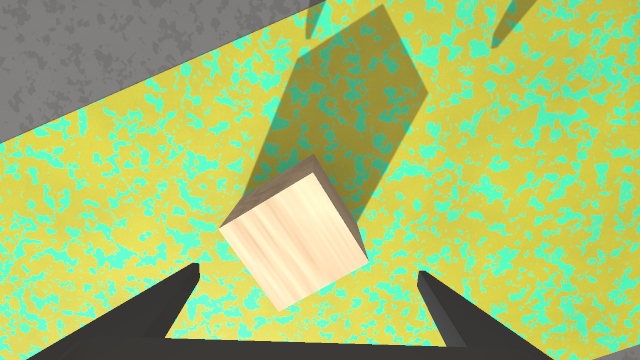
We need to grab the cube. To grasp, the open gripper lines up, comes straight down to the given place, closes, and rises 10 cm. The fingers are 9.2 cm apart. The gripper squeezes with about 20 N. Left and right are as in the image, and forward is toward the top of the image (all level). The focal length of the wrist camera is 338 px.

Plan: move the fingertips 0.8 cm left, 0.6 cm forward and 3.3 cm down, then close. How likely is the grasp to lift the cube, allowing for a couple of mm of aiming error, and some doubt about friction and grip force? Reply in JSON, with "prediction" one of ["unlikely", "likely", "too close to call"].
{"prediction": "likely"}

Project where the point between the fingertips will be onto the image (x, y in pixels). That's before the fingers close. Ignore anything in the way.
(294, 230)
